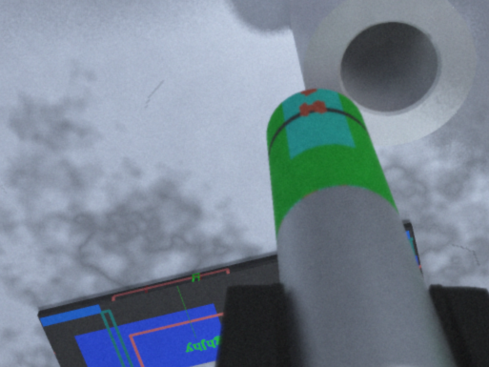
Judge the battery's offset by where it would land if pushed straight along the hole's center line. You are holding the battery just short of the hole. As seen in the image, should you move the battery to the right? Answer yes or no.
Yes
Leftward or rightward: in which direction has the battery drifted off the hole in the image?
Leftward
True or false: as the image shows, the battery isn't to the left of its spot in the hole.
False
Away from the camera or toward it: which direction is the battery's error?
Away from the camera.
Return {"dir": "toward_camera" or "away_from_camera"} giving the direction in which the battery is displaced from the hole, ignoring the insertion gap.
{"dir": "away_from_camera"}
